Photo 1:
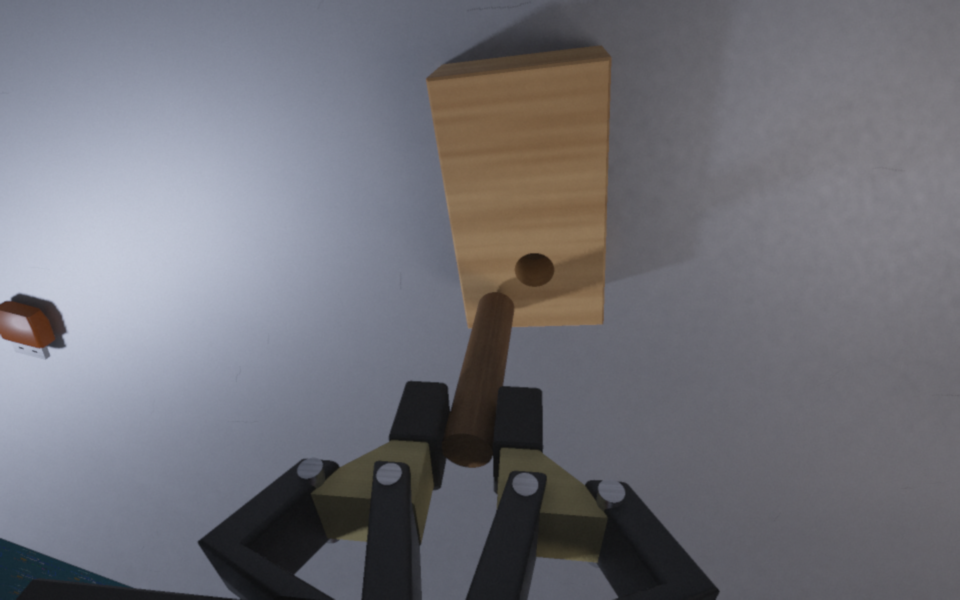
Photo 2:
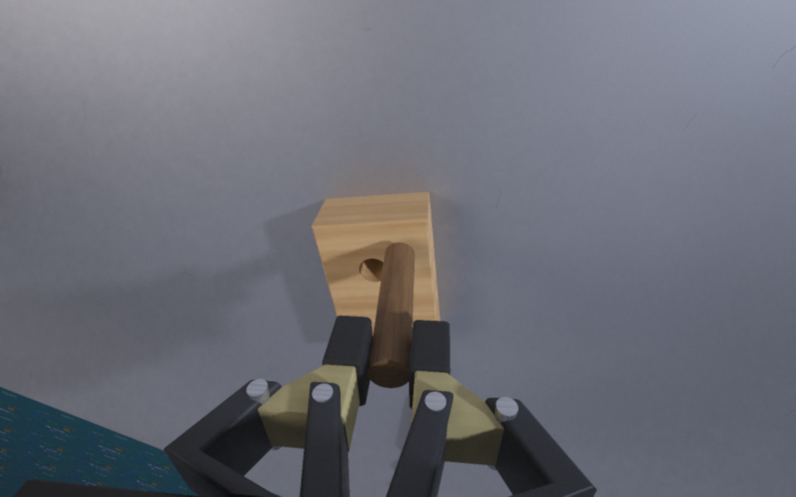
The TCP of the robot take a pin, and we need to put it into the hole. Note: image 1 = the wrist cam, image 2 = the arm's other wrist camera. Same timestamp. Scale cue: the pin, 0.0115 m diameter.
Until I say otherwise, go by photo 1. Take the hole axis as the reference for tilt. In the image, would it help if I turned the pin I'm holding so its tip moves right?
No
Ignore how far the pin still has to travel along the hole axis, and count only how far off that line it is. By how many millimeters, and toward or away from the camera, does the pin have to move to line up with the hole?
12.0 mm toward the camera.
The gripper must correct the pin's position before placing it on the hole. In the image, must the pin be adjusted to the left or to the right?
To the right
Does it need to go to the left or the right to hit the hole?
right
